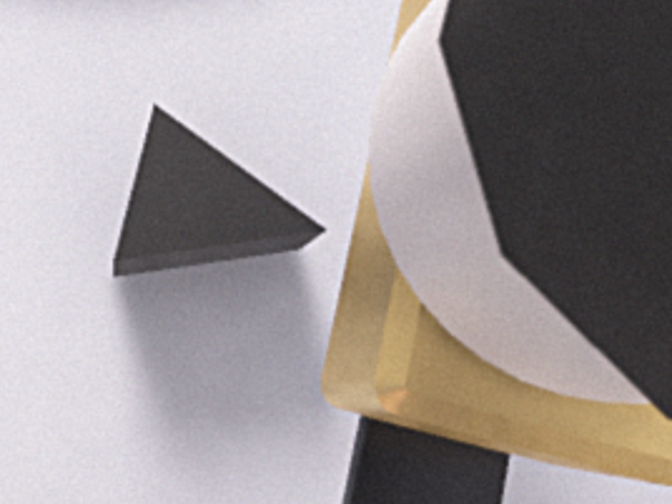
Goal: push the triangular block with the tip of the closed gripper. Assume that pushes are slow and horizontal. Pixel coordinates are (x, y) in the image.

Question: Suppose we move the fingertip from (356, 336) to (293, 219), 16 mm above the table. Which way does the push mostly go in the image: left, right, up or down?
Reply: up

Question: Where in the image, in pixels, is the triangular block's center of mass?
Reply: (192, 209)

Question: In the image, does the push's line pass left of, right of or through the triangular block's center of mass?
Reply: Right of it

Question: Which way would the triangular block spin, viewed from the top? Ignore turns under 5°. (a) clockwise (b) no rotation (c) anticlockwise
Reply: c
